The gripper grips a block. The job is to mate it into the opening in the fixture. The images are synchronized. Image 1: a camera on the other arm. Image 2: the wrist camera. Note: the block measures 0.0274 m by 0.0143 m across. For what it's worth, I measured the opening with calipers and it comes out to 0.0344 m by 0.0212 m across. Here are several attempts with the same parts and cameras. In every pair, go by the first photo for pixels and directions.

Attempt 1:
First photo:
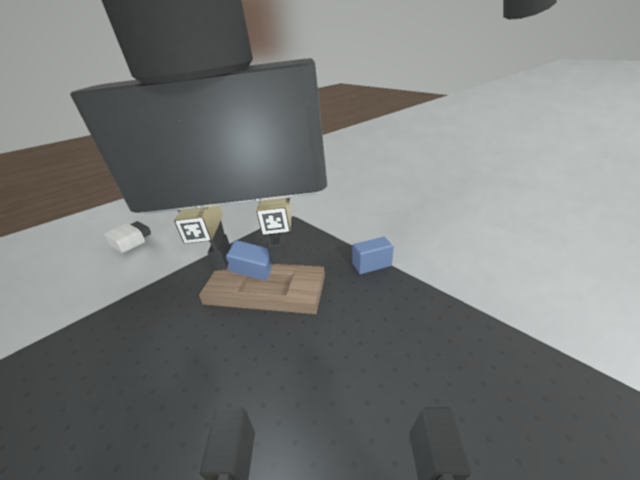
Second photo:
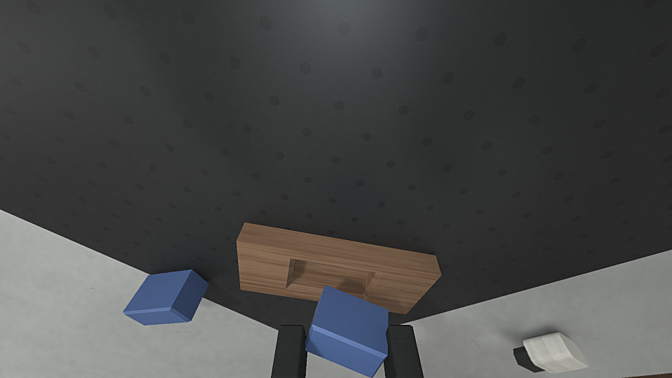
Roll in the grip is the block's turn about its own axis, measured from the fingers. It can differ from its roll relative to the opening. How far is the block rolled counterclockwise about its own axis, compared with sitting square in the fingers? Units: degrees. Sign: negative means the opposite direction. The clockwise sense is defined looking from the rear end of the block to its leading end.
-17.1
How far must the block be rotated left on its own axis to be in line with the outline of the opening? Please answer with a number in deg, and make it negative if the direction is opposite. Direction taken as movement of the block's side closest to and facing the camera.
-3.2
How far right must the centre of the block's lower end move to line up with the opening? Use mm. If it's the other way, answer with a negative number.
7.2
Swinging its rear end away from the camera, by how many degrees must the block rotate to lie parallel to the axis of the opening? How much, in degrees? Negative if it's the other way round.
18.5
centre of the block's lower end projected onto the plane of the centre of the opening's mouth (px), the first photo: [253, 277]
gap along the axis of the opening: 7.8 mm

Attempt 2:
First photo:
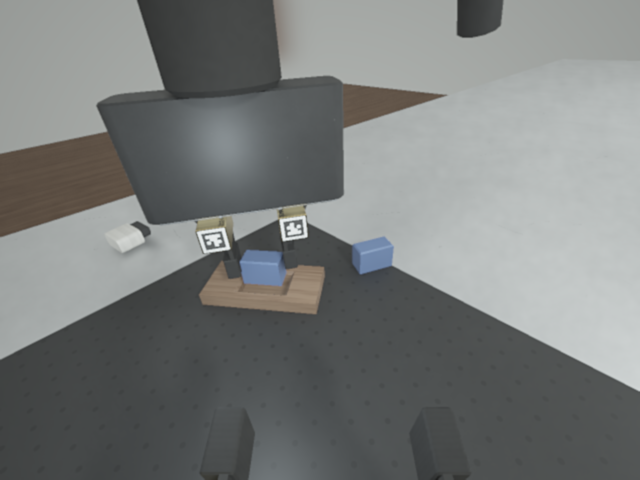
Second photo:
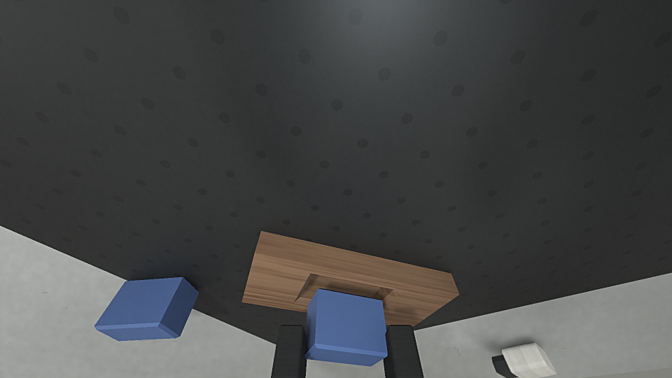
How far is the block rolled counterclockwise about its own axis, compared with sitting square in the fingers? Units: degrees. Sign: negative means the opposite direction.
-20.3
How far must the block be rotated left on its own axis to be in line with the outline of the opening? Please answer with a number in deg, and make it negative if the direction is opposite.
0.0
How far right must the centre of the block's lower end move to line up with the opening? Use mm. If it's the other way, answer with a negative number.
-1.0
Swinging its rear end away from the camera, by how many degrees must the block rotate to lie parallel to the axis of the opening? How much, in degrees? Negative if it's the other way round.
0.0
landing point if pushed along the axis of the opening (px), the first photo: [265, 279]
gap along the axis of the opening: 0.2 mm

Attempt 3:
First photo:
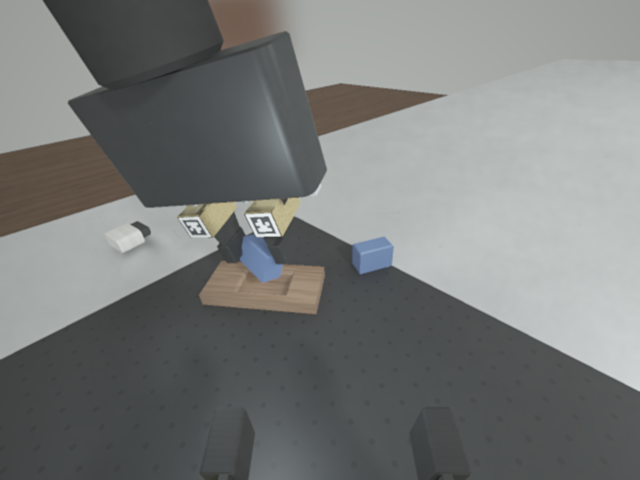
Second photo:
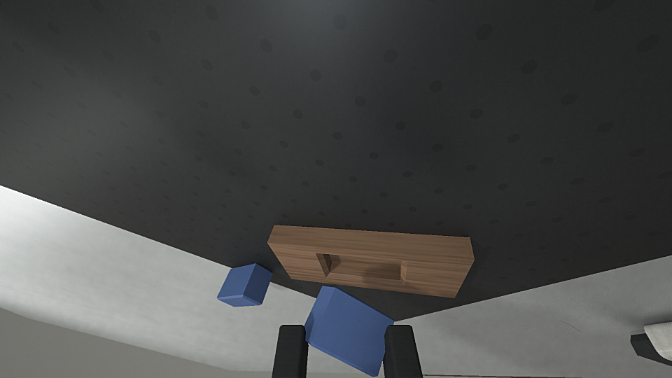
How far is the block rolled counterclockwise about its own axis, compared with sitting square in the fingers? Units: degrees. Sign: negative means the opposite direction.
-24.7
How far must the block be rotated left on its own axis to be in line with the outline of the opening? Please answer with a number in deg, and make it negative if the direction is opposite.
-37.4
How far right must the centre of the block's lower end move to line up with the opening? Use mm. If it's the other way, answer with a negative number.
2.1
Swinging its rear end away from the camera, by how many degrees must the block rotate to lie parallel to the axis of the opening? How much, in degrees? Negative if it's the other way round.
-0.8
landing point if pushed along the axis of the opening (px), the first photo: [262, 285]
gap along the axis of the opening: 14.5 mm

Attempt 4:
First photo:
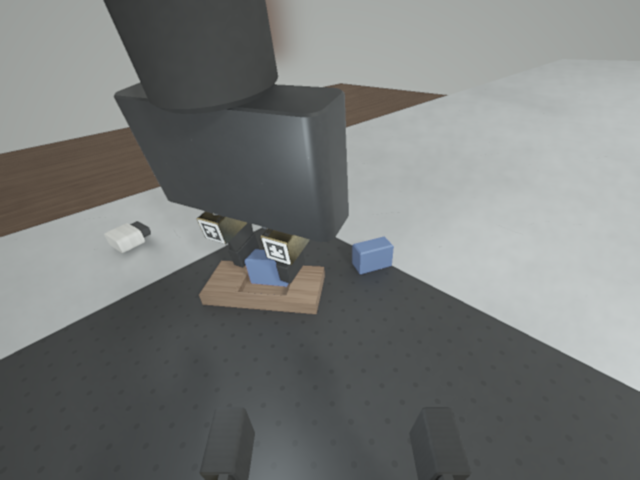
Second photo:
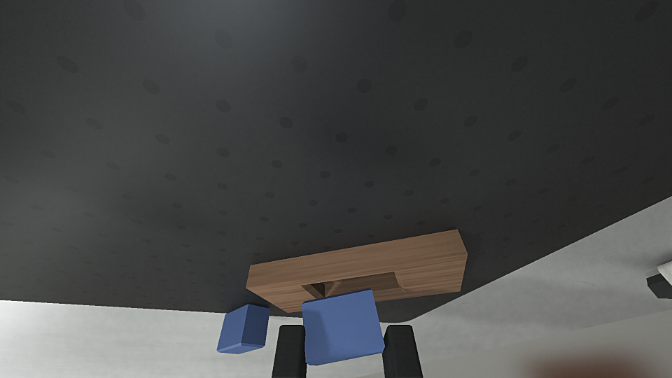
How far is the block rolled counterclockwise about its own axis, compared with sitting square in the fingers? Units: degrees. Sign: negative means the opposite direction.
8.7
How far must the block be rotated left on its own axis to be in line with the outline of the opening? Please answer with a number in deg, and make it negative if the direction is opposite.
-8.2
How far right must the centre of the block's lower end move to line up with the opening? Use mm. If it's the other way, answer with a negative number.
-6.0
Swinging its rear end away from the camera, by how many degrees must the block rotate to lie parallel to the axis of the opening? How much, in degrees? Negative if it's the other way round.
-7.7
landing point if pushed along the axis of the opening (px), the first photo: [274, 282]
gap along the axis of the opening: 2.9 mm

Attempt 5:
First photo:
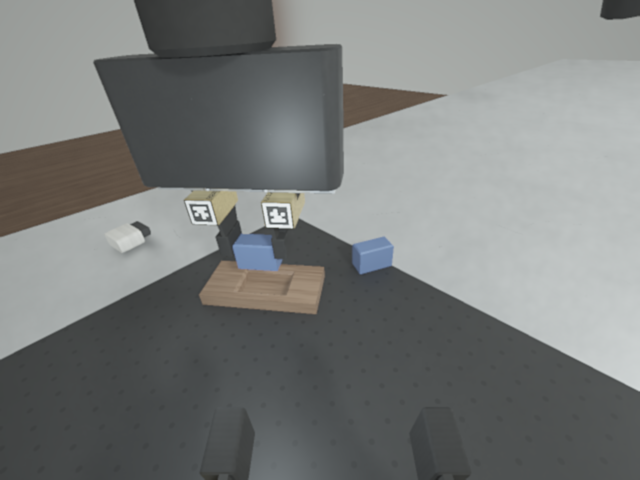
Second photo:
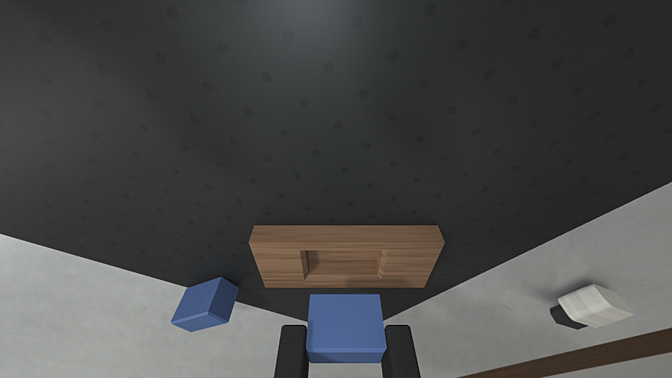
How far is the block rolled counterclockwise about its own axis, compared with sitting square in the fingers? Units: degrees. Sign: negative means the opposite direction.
0.0
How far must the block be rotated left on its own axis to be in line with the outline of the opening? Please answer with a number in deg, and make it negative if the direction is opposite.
0.0
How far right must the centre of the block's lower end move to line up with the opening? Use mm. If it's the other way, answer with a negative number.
0.0
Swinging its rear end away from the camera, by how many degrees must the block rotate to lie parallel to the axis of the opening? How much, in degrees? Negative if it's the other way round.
0.0
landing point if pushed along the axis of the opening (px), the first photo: [265, 281]
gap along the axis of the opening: 15.8 mm

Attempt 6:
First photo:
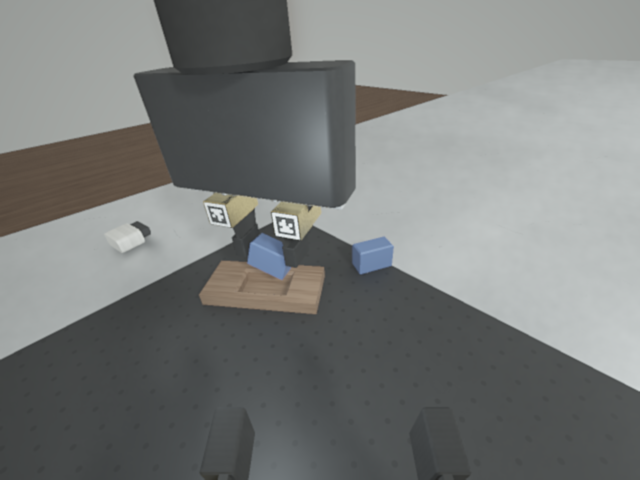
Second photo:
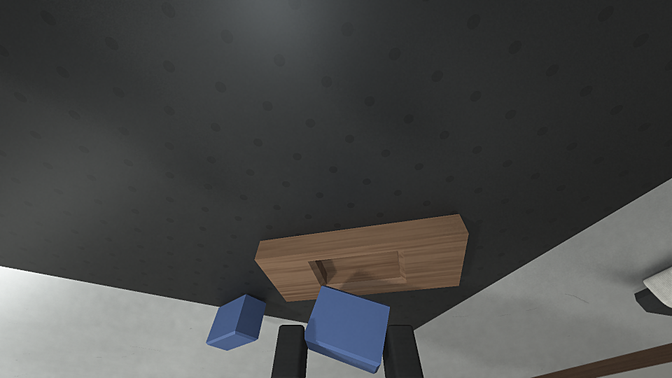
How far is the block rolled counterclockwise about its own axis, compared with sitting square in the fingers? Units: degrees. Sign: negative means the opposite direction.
1.3
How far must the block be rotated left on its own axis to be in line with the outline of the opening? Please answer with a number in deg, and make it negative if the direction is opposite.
-12.2
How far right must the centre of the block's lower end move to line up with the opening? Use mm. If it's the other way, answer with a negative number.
-5.0
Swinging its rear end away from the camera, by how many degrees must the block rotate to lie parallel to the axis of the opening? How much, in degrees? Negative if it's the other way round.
7.3
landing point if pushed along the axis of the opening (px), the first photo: [271, 276]
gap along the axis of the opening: 9.4 mm
